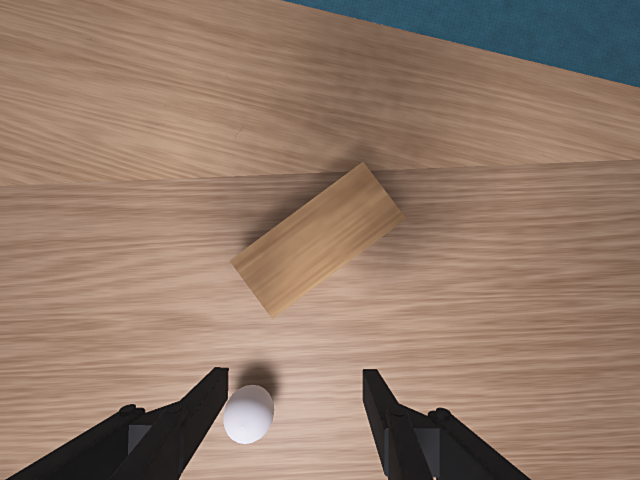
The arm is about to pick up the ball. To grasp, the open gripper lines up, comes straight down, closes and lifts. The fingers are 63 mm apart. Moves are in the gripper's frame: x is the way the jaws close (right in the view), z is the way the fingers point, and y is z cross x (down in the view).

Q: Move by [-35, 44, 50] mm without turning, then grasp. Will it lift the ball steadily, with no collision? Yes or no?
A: Yes
